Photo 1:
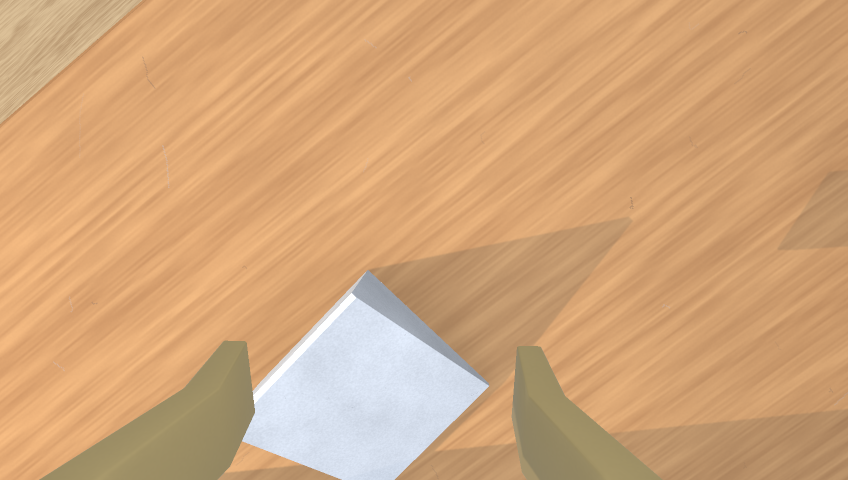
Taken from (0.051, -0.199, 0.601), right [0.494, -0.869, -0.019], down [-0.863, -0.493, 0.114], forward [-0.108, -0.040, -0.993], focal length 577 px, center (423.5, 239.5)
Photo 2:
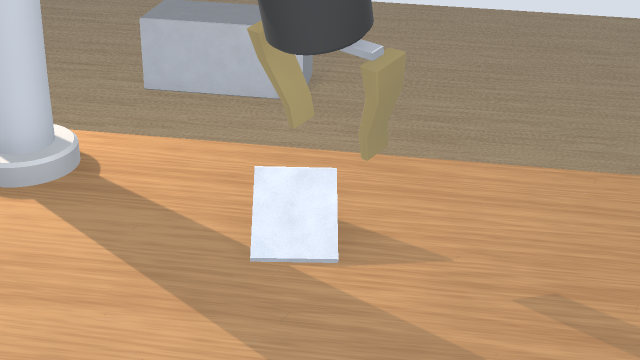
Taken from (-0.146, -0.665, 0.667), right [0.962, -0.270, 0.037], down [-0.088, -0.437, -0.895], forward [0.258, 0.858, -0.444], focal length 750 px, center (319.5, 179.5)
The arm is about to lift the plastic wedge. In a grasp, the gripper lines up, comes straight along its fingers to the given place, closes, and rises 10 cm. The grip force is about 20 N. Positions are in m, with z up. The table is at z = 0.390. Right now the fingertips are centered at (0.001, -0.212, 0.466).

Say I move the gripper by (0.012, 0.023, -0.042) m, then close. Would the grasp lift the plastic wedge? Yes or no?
No

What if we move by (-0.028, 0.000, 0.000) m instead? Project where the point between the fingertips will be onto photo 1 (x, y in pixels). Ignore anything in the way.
(326, 475)

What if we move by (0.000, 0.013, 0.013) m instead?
(324, 372)

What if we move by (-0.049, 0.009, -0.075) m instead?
(316, 406)
